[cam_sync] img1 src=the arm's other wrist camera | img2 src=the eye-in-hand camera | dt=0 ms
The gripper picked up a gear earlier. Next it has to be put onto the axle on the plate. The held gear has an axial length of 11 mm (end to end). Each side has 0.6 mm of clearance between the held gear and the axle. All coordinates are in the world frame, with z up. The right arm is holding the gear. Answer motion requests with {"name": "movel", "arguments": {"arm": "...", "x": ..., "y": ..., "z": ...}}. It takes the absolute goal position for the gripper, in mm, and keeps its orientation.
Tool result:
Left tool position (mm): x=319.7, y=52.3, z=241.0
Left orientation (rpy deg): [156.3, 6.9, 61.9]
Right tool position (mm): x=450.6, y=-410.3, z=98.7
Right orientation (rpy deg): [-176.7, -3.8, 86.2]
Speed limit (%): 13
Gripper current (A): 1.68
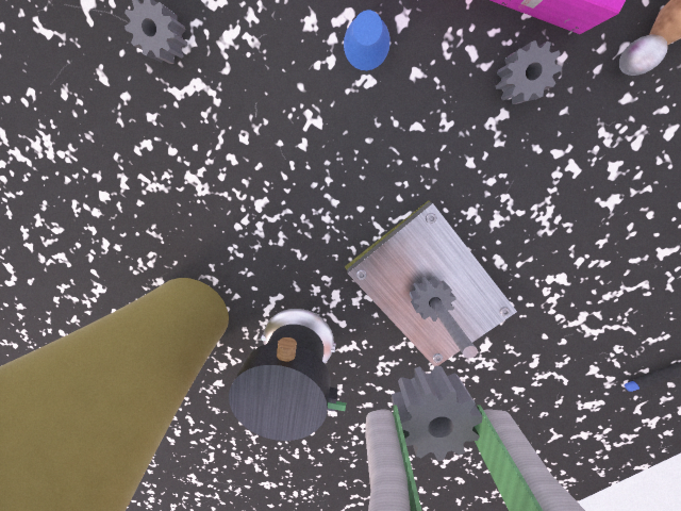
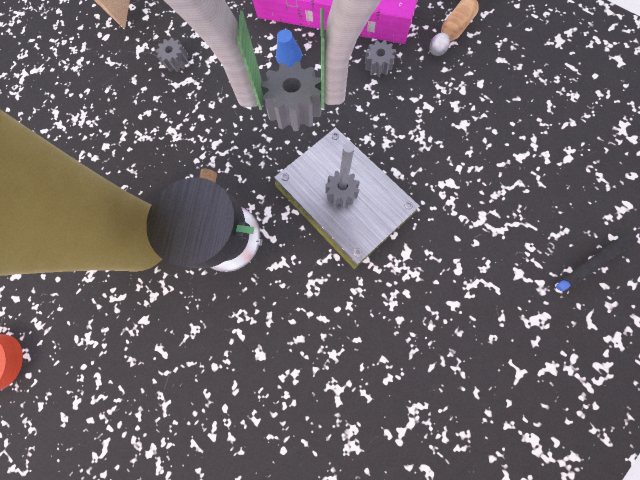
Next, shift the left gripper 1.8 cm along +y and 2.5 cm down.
{"name": "movel", "arguments": {"arm": "left", "x": 319.7, "y": 70.3, "z": 216.0}}

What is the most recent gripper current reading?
1.68 A
